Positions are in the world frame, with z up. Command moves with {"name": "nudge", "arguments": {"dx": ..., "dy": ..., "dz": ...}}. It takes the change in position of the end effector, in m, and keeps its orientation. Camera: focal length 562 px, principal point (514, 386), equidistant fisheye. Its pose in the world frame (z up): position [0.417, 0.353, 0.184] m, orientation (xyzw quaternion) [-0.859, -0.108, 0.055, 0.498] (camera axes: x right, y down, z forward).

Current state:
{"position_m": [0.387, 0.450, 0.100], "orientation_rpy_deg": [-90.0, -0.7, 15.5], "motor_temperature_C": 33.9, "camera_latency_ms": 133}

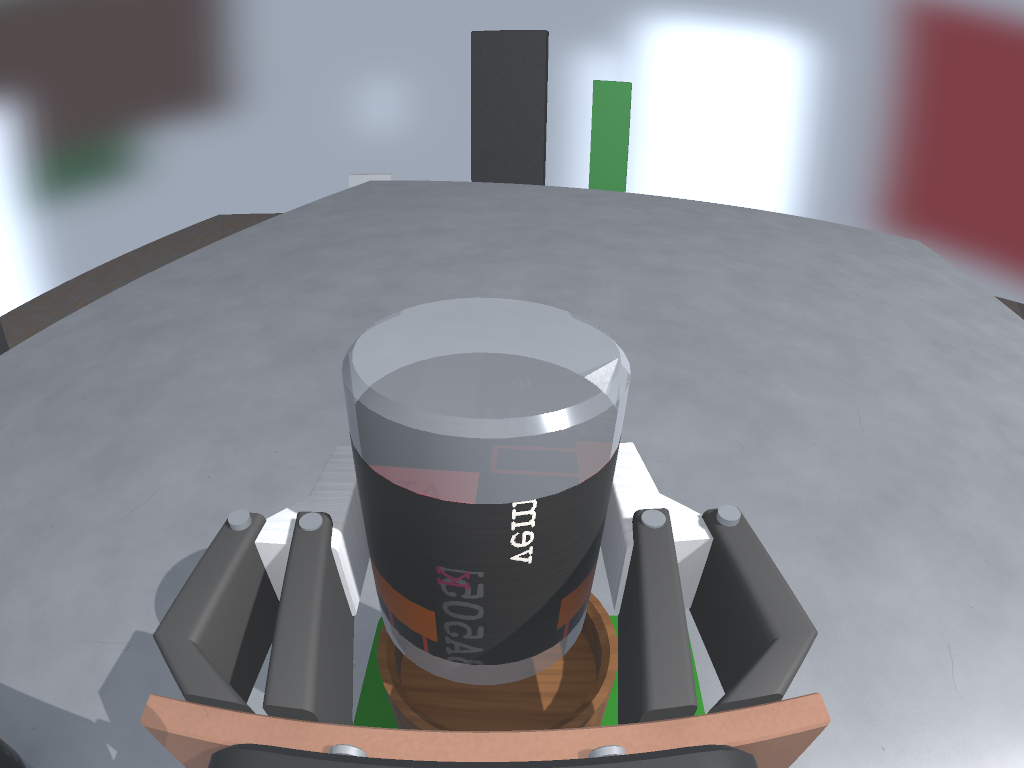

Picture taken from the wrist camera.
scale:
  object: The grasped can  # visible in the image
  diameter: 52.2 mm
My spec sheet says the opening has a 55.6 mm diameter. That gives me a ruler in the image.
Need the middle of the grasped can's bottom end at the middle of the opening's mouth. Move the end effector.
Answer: {"name": "nudge", "arguments": {"dx": 0.005, "dy": -0.004, "dz": -0.012}}
